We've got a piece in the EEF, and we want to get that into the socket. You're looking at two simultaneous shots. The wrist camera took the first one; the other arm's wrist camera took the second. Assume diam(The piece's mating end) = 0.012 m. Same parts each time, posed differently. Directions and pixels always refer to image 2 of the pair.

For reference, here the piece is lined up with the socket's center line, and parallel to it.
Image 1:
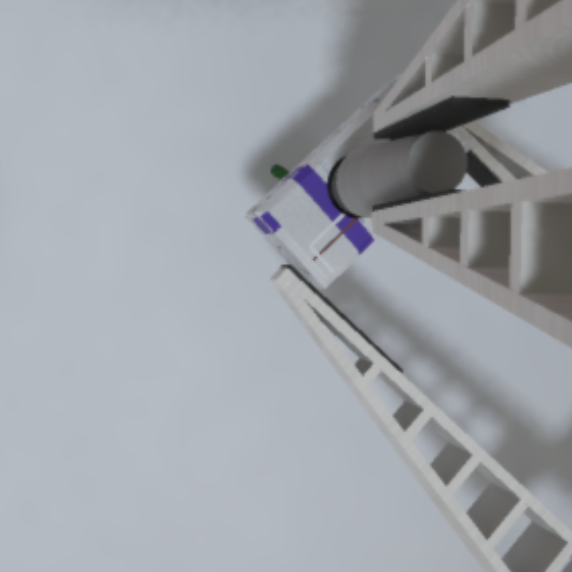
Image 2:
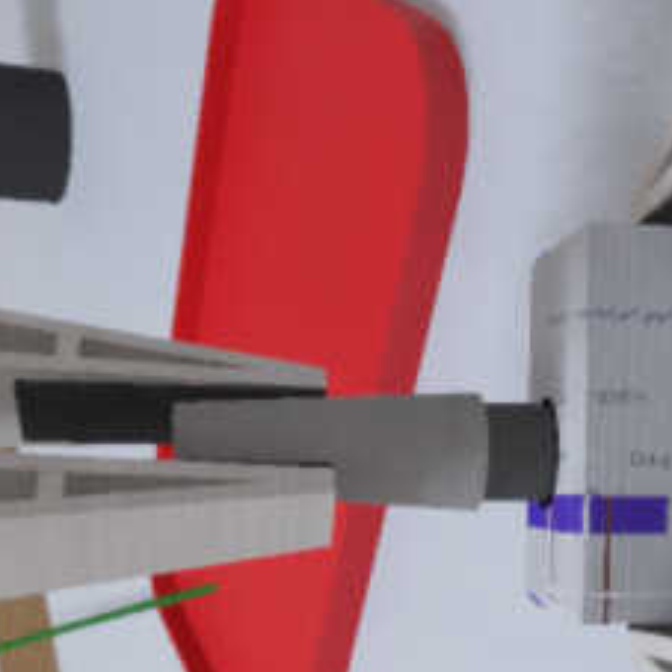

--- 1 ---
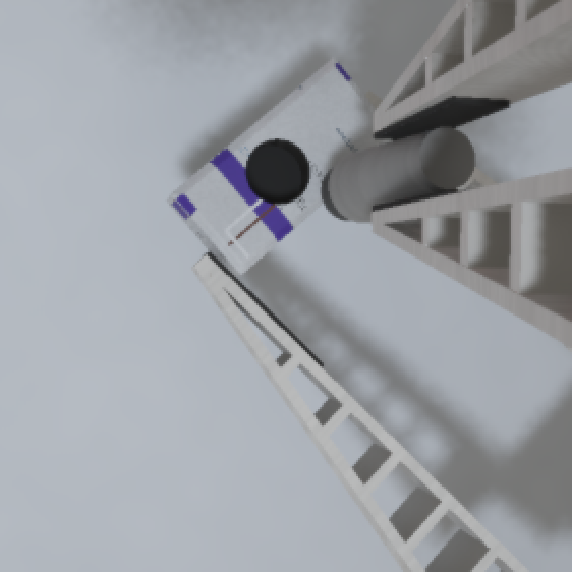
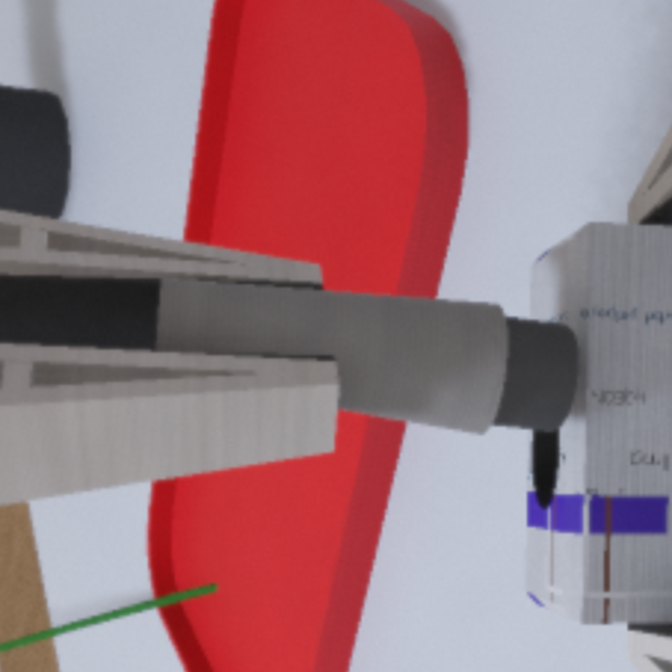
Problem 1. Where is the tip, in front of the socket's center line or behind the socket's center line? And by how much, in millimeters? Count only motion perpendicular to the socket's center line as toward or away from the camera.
12 mm in front

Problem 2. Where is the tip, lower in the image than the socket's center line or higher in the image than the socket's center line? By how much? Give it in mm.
9 mm higher

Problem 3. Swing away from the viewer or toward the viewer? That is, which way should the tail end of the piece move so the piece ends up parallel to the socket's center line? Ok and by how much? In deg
3 degrees away

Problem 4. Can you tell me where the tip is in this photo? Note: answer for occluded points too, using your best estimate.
(561, 378)

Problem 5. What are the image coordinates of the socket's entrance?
(545, 453)

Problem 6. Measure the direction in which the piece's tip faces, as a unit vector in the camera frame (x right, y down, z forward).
[0.96, 0.08, 0.27]

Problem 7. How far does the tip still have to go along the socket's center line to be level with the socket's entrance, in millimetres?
2 mm

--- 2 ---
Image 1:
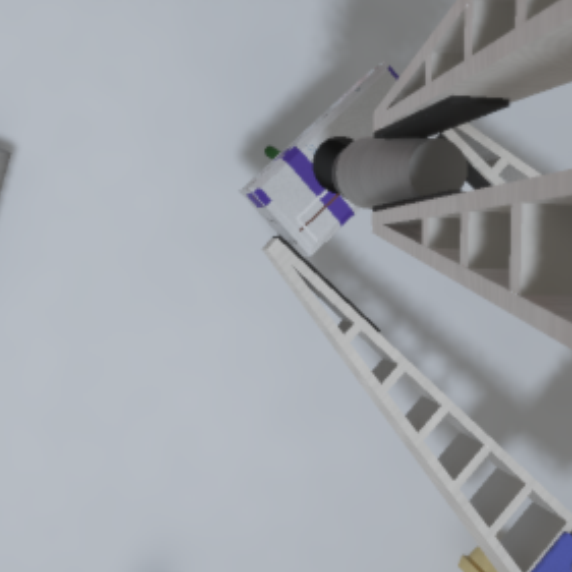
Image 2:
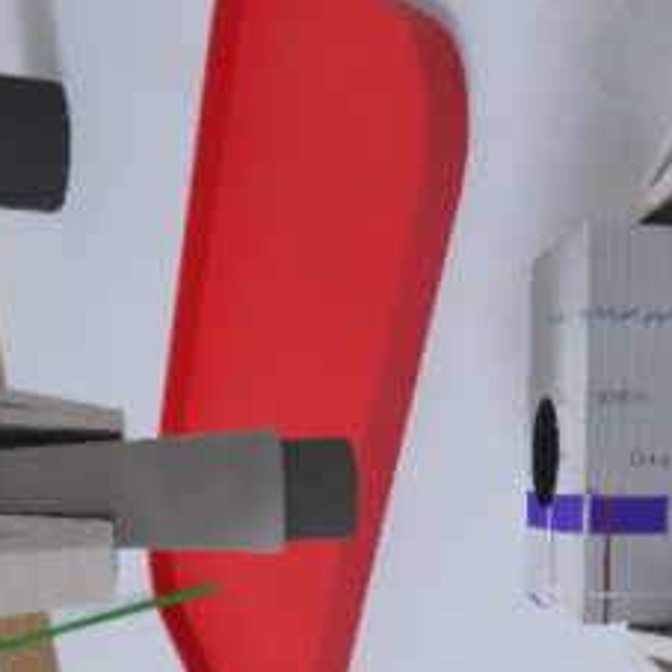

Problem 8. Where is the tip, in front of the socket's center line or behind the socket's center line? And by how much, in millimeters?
1 mm in front

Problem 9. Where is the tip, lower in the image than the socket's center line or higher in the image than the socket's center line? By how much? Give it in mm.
4 mm lower

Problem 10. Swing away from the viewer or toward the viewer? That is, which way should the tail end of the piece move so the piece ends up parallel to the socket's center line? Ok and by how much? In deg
3 degrees away

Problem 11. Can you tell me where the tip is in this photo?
(350, 487)

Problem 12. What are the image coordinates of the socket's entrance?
(545, 453)

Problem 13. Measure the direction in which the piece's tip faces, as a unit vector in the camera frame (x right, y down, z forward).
[0.97, -0.05, 0.25]

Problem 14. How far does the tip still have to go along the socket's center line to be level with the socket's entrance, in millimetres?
24 mm

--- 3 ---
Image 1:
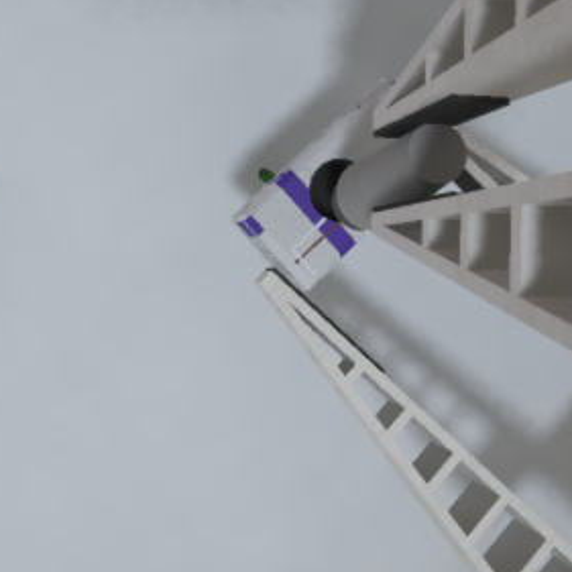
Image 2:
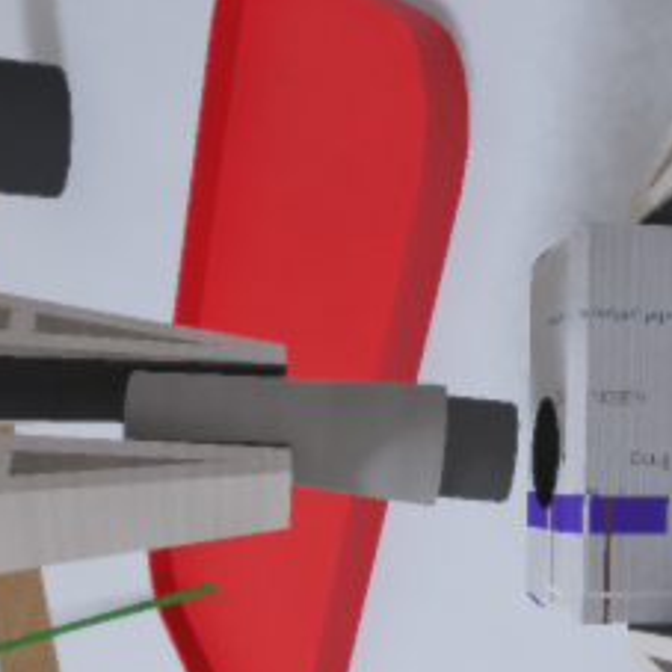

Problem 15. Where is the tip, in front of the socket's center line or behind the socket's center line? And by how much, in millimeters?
4 mm in front

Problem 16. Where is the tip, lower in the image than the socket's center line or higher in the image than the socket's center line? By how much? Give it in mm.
0 mm

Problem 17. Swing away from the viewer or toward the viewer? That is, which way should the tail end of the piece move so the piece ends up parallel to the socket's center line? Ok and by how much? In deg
5 degrees toward

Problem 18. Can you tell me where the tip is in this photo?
(510, 452)

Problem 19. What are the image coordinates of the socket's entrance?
(545, 453)

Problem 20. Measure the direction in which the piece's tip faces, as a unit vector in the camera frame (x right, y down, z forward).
[0.99, 0.08, 0.13]

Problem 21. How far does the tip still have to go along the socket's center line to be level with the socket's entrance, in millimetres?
5 mm
